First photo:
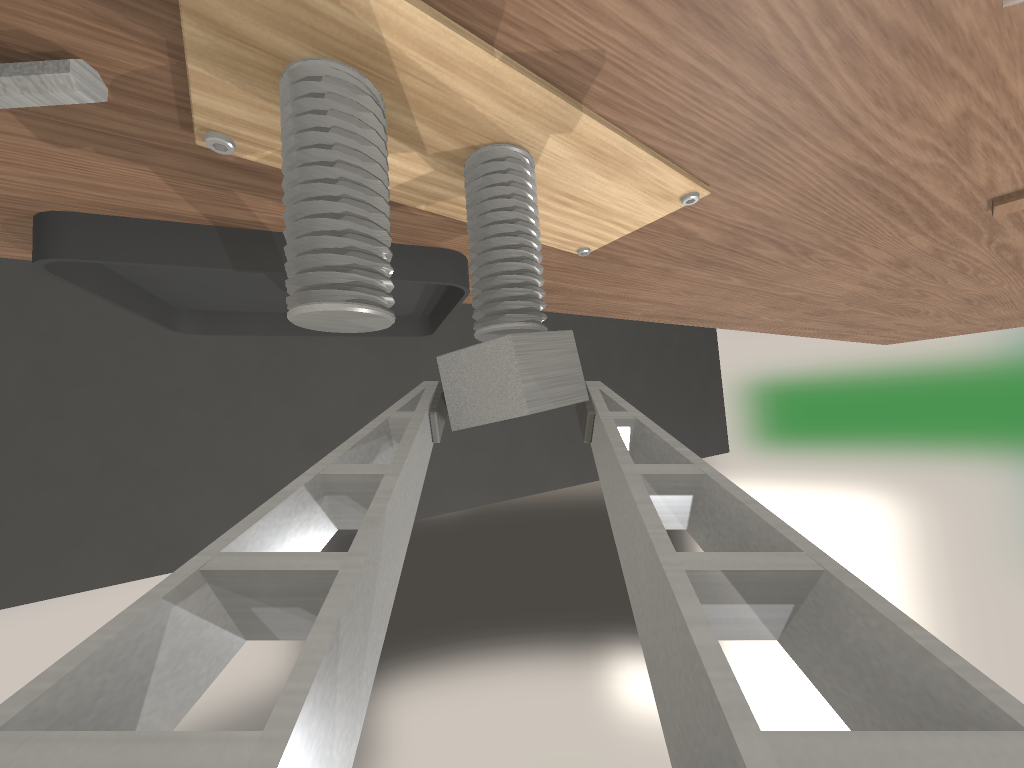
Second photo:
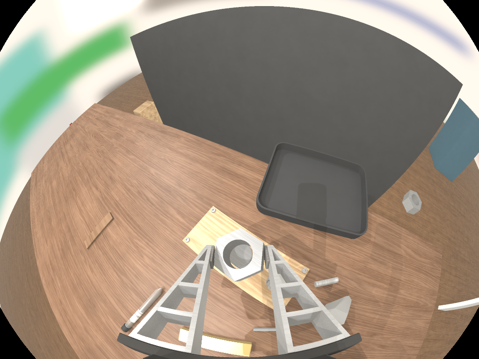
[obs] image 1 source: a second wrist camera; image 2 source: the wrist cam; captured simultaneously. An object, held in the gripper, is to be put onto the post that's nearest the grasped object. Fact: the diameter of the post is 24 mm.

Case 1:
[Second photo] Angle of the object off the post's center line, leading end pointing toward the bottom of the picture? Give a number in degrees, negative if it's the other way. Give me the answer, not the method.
0
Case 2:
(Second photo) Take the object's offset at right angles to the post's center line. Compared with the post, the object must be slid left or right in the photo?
Left
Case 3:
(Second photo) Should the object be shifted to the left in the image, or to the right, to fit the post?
It should be shifted to the left.
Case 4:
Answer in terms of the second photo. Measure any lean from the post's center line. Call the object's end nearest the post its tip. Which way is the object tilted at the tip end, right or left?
Right
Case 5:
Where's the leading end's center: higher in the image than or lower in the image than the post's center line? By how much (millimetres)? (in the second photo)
4.1 mm lower
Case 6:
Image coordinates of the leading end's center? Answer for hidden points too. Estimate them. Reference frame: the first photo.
[502, 350]
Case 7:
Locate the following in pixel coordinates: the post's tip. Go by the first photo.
[510, 336]
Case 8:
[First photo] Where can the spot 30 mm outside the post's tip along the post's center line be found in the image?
[517, 431]
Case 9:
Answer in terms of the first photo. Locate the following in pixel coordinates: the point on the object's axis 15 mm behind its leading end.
[513, 398]
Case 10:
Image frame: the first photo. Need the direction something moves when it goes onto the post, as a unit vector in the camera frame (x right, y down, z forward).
[-0.07, -1.00, 0.07]
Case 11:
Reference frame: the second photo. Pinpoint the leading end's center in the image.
[242, 257]
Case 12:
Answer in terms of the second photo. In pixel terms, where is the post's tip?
[239, 253]
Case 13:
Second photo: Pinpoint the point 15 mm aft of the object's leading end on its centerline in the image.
[239, 255]
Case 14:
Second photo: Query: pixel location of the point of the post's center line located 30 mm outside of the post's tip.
[237, 247]
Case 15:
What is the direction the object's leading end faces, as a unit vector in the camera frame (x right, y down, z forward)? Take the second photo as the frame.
[0.22, 0.55, 0.81]
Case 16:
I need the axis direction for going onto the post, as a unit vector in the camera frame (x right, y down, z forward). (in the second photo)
[0.07, 0.56, 0.82]
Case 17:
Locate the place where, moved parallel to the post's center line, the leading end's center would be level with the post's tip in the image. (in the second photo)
[243, 257]
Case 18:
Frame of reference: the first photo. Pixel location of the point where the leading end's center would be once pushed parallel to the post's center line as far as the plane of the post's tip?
[501, 334]
